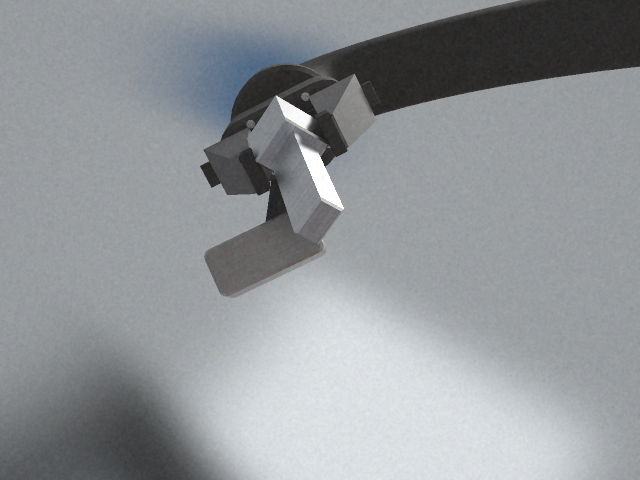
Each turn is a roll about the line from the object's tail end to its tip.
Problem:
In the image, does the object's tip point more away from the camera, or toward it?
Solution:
toward

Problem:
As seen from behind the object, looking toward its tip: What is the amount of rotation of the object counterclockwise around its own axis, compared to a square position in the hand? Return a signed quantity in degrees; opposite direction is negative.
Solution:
-31

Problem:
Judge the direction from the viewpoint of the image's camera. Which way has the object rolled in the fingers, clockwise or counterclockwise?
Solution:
counterclockwise

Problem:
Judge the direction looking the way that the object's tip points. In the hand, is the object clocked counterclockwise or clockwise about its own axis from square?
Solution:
clockwise
